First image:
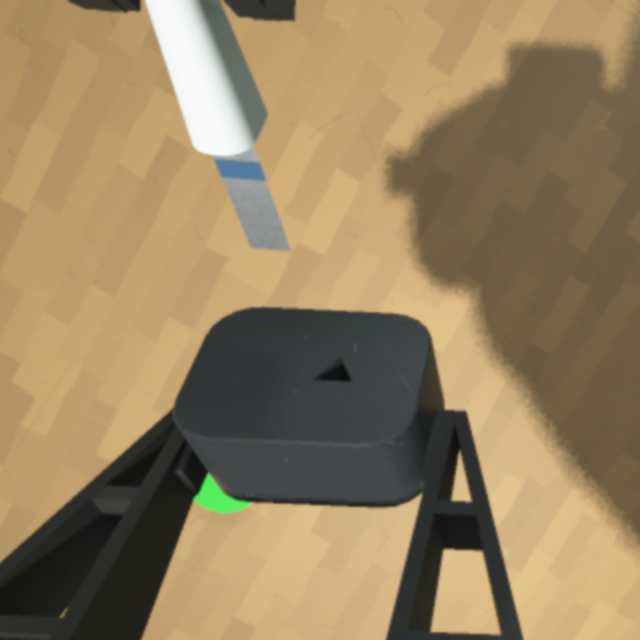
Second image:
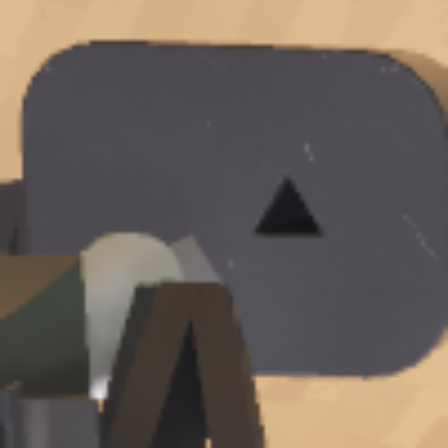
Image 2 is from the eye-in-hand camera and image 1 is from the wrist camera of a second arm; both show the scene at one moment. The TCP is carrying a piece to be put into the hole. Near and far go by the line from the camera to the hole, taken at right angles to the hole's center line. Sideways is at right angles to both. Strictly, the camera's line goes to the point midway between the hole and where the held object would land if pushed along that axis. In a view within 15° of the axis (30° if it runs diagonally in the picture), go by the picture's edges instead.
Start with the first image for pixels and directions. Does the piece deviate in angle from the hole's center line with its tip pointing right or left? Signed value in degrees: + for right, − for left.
-0.4
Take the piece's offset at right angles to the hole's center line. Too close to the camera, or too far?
Too close.
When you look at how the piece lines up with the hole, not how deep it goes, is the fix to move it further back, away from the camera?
Yes
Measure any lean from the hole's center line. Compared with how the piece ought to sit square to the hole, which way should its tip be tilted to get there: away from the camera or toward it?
Toward it
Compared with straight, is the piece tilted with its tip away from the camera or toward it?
It's tilted with its tip away from the camera.
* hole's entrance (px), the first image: (335, 371)
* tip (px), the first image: (274, 242)
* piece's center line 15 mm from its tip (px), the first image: (231, 127)
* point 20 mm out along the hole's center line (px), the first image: (295, 264)
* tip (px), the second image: (194, 273)
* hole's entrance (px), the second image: (287, 214)
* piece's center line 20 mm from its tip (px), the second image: (111, 320)
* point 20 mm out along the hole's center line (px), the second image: (219, 235)
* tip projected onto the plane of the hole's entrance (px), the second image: (283, 241)
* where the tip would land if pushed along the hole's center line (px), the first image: (328, 382)
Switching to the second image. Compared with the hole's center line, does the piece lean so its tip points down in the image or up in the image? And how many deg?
2.5° up
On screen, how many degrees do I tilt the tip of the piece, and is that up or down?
2.5°, down
